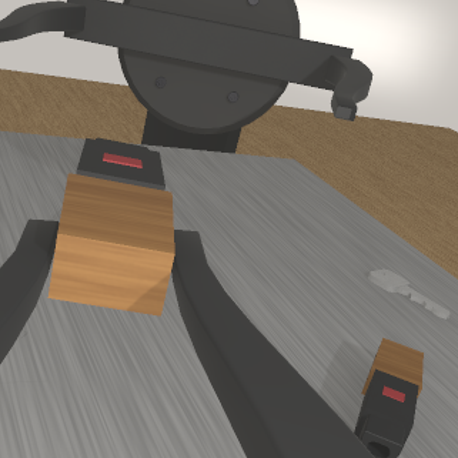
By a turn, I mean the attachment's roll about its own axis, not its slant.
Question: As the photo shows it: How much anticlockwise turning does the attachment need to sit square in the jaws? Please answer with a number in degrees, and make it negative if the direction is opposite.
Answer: 6
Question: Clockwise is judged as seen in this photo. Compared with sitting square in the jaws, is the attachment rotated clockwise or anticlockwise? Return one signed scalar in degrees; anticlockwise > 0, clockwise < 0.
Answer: -6
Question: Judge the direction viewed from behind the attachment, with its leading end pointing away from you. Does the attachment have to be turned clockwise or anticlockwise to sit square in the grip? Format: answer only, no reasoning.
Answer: Anticlockwise
